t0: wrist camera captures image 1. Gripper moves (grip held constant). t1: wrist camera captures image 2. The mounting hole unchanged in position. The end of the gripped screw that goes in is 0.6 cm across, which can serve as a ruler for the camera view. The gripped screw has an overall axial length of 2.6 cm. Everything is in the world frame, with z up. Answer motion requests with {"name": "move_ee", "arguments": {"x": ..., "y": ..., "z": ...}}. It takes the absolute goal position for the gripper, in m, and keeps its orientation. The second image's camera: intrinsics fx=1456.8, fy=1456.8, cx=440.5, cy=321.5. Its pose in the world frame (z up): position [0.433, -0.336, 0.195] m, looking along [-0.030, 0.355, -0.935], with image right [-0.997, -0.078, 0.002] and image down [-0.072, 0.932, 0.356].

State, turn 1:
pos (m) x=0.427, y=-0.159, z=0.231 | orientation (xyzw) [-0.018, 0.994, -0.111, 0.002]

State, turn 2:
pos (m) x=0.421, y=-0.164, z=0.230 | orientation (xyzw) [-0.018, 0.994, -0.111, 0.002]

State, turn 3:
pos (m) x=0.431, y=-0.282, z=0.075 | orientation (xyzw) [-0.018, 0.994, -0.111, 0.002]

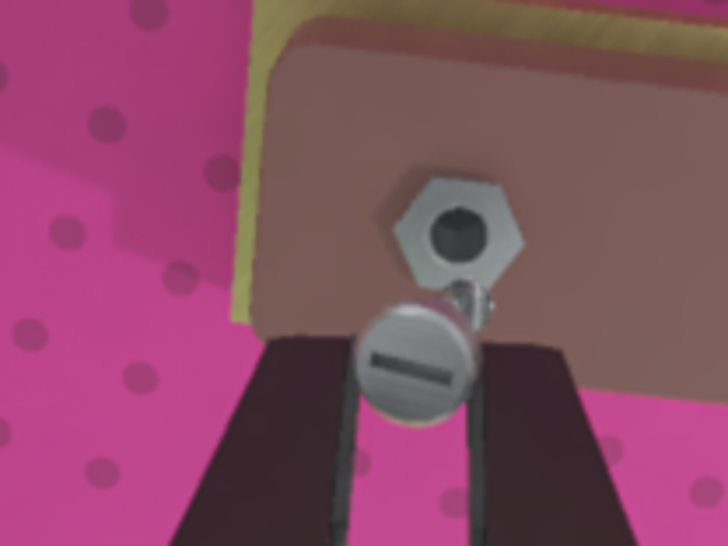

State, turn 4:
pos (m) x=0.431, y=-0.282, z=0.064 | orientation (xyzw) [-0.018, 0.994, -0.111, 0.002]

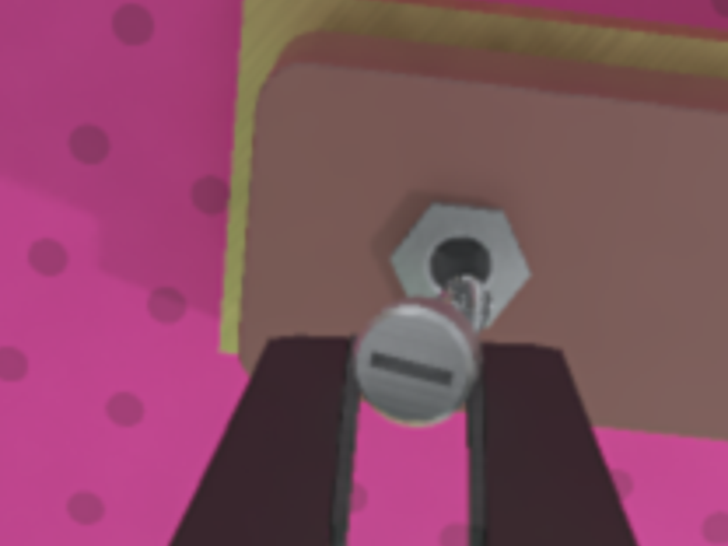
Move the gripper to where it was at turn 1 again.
{"name": "move_ee", "arguments": {"x": 0.427, "y": -0.159, "z": 0.231}}
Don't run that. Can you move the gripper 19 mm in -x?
{"name": "move_ee", "arguments": {"x": 0.412, "y": -0.282, "z": 0.064}}
